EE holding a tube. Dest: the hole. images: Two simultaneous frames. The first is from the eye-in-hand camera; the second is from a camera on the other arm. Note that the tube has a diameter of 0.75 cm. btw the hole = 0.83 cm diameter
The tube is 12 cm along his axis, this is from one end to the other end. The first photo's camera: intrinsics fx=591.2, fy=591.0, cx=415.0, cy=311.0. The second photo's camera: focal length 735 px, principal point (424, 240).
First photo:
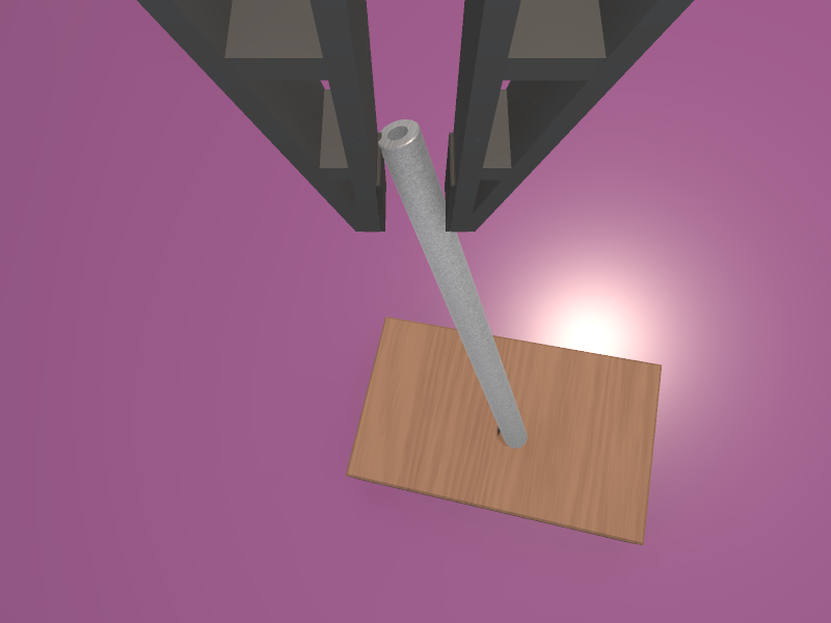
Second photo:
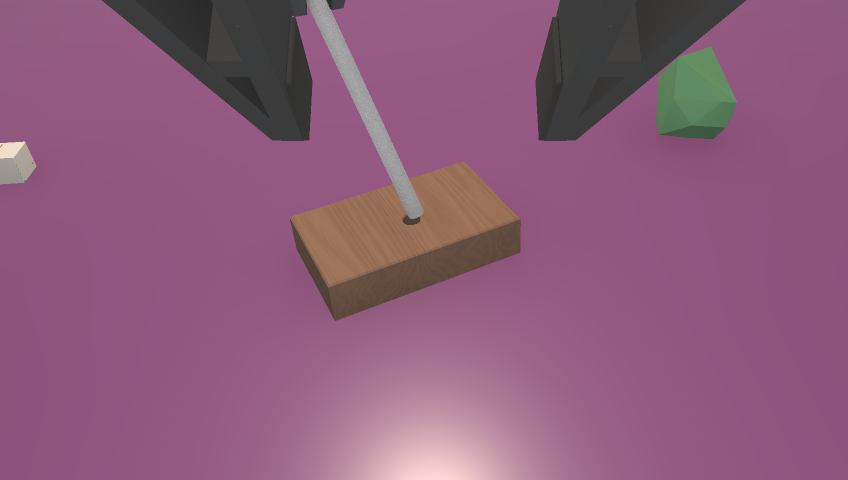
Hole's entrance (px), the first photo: (510, 432)
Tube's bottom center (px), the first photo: (515, 437)
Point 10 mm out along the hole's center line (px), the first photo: (510, 427)
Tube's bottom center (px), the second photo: (416, 214)
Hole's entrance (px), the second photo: (411, 218)
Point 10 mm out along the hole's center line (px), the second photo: (409, 201)
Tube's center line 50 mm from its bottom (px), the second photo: (372, 121)
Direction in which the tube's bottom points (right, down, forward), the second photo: [0.38, 0.79, 0.48]
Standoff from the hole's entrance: 3 mm
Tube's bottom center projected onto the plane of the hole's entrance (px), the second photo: (416, 219)
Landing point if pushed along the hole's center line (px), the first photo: (515, 438)
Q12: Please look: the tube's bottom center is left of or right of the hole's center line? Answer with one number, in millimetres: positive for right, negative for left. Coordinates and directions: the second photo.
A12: 3
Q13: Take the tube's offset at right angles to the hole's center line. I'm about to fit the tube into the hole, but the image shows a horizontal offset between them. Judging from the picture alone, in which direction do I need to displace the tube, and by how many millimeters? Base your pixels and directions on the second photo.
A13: Left, 3 mm.
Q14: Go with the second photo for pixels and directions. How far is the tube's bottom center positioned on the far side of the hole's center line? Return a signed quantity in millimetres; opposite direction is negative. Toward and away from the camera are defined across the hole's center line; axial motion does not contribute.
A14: -1
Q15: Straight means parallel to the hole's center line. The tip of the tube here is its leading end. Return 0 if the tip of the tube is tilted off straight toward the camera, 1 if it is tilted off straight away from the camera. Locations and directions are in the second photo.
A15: 0
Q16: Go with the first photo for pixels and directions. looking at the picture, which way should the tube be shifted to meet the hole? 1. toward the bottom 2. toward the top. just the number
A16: 2
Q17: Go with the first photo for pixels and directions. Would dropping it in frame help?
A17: No
